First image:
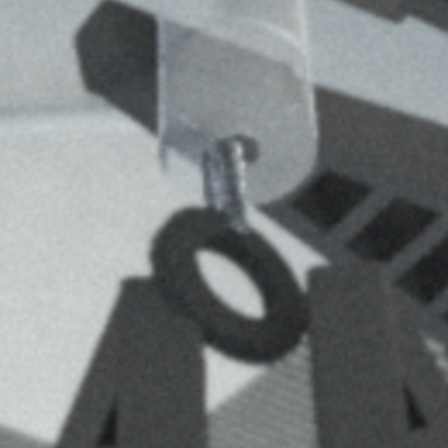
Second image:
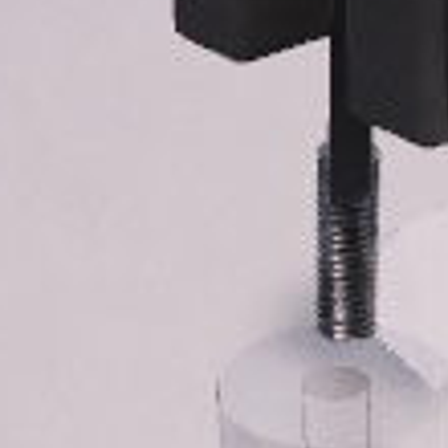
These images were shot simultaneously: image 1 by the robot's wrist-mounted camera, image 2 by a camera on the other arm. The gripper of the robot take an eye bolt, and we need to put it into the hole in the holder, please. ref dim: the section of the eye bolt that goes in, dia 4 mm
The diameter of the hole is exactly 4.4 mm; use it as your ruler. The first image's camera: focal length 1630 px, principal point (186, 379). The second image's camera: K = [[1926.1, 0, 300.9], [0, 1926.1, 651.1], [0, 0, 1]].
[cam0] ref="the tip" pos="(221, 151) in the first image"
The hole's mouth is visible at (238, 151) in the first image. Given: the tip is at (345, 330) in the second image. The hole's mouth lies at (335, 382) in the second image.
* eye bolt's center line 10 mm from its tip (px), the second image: (348, 187)
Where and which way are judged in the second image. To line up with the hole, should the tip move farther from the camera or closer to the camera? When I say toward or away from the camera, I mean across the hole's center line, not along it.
closer
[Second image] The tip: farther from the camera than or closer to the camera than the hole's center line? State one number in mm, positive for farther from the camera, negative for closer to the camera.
2.7
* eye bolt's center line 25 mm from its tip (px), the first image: (235, 343)
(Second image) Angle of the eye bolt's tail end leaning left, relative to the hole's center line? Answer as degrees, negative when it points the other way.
-2
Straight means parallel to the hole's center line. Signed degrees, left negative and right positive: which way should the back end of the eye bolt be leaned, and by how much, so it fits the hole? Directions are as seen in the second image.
-2°
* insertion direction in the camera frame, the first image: [-0.02, -0.78, 0.63]
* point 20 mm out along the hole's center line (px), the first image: (246, 304)
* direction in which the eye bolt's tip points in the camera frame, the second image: [0.00, 0.78, 0.62]
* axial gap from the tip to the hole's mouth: 2.3 mm
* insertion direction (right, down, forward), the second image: [0.04, 0.78, 0.63]
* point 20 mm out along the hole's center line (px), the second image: (325, 85)
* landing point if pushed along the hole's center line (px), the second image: (346, 361)
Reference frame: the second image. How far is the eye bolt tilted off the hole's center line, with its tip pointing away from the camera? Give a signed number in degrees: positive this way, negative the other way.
0
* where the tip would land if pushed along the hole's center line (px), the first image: (220, 134)
